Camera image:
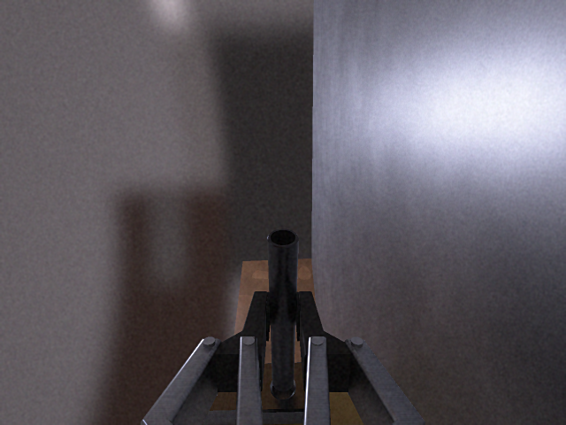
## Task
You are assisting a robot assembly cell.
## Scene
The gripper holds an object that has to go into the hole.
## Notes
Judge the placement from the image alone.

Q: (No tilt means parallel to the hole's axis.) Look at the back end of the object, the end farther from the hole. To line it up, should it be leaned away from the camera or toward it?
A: Away
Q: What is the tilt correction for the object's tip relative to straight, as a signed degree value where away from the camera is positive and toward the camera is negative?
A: -2°
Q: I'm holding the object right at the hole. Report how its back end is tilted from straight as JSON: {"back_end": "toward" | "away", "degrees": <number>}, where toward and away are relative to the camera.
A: {"back_end": "toward", "degrees": 2}
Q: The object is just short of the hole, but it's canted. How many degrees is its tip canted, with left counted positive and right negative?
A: +3°
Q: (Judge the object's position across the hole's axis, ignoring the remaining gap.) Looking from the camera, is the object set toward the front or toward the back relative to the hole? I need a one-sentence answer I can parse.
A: It is set toward the back.
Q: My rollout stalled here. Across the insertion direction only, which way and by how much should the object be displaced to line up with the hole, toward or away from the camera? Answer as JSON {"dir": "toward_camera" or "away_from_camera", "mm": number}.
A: {"dir": "toward_camera", "mm": 1.2}
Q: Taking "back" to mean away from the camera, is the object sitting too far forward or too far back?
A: too far back
